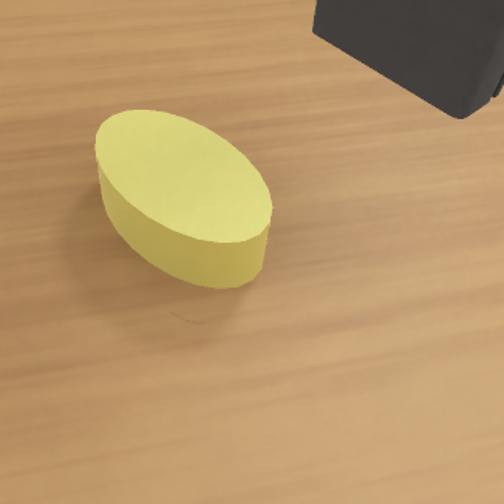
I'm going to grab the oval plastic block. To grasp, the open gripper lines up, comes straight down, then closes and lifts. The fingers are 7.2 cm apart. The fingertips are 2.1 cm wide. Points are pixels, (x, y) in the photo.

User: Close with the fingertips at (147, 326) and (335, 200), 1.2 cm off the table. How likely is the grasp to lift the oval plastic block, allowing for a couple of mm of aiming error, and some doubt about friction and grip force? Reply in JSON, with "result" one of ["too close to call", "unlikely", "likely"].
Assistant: {"result": "too close to call"}
